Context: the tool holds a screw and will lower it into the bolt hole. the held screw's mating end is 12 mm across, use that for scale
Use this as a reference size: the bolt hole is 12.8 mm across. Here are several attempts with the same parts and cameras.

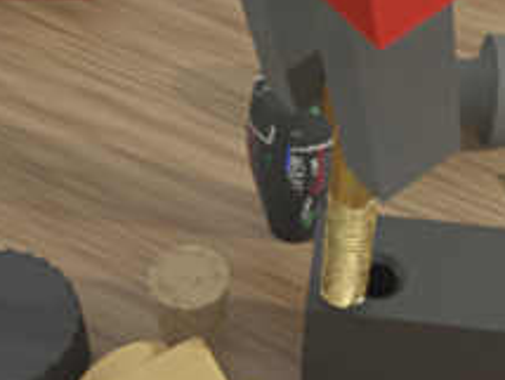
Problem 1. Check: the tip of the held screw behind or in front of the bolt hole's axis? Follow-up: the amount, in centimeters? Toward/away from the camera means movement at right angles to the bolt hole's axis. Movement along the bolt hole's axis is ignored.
0.72 cm in front

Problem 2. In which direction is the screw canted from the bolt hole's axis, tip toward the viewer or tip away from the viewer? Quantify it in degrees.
0.0°

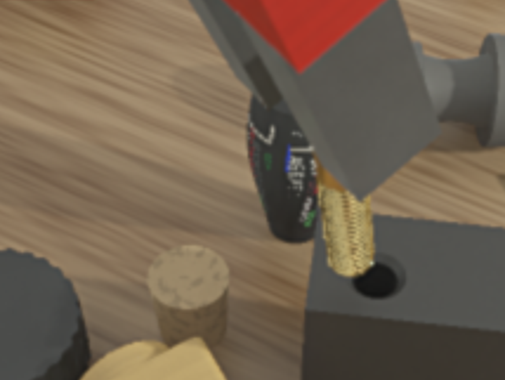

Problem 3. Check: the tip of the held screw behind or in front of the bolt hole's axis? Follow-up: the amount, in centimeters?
0.63 cm in front

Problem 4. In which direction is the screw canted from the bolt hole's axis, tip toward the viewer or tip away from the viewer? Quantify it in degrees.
10.4° away

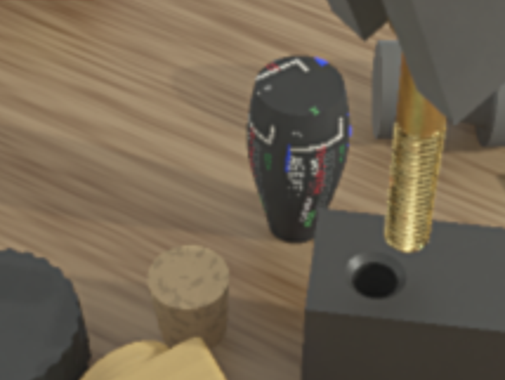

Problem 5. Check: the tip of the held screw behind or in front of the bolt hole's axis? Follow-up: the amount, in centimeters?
0.37 cm behind

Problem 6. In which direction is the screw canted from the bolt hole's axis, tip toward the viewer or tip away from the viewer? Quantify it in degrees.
2.4° toward

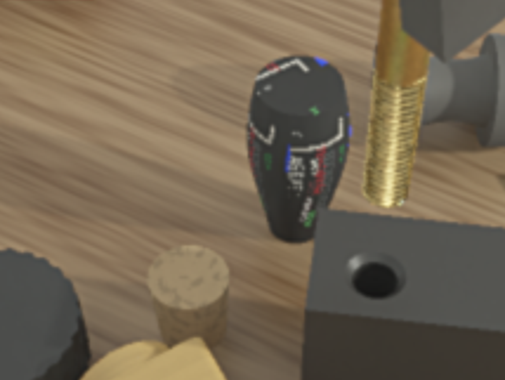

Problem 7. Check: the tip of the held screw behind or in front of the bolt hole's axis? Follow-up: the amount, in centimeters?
0.40 cm behind

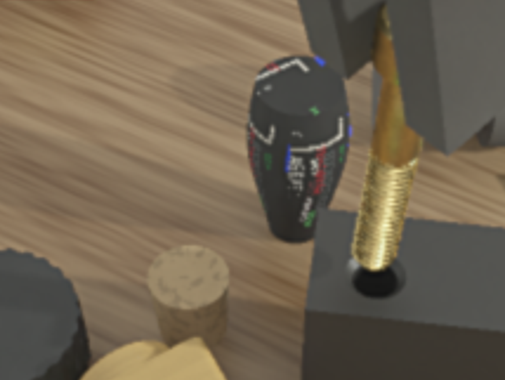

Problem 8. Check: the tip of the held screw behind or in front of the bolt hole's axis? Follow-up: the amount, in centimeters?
0.15 cm behind

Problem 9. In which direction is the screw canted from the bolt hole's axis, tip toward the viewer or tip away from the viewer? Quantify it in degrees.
0.3° away

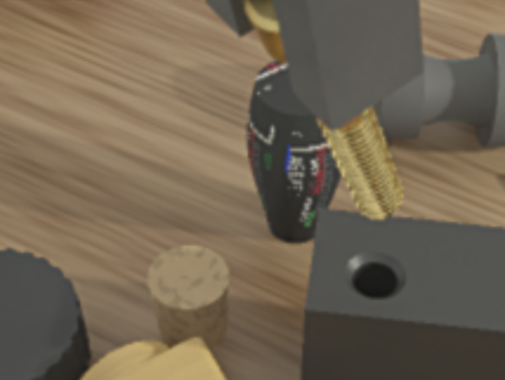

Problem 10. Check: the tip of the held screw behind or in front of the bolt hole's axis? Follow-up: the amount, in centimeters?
0.12 cm in front

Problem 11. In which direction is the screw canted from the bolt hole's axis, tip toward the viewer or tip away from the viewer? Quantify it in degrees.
14.6° away
